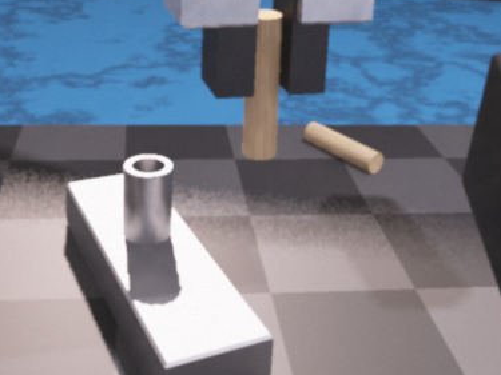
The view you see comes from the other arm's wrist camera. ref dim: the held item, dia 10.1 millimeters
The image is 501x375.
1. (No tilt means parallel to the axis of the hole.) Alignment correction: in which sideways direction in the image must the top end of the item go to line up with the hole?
Right
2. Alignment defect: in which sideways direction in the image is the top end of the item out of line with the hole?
Left
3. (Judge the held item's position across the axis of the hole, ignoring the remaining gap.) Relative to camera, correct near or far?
Far
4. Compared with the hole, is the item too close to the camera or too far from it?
Too close
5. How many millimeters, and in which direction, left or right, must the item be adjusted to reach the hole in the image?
35.2 mm, left
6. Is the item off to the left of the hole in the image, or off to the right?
It's off to the right.
